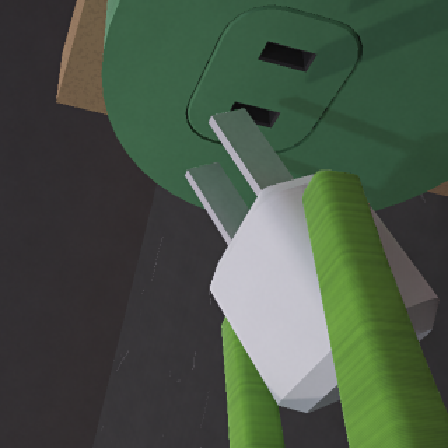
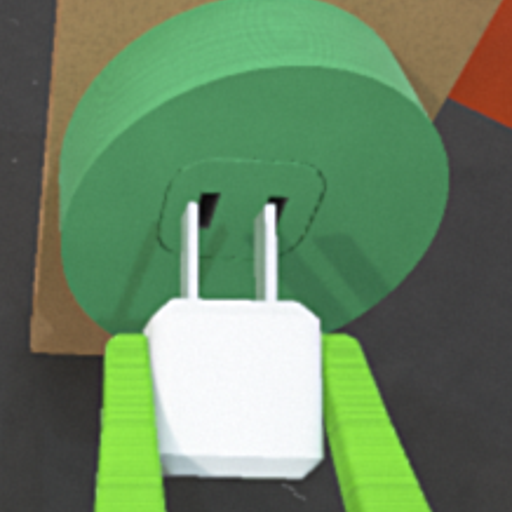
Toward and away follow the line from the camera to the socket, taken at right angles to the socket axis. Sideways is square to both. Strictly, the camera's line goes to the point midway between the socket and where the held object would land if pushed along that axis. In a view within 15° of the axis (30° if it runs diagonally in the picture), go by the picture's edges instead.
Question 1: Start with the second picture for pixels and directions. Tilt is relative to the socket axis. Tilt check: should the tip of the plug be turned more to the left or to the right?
left
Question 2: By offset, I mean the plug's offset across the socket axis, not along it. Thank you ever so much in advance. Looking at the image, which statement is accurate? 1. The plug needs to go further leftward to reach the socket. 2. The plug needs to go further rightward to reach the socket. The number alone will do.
2
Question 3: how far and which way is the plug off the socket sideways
1.8 mm left
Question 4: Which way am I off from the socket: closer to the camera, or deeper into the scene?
Closer to the camera.
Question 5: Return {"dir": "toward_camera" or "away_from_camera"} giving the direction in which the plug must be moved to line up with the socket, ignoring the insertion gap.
{"dir": "away_from_camera"}
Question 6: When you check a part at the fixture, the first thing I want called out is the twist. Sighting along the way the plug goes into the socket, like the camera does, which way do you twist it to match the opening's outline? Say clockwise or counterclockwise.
clockwise
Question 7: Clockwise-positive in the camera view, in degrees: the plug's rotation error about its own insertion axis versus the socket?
-4°
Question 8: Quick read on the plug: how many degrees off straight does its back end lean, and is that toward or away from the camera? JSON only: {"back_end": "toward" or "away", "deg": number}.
{"back_end": "away", "deg": 26}
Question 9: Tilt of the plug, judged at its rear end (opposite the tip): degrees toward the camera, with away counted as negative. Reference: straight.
-26°
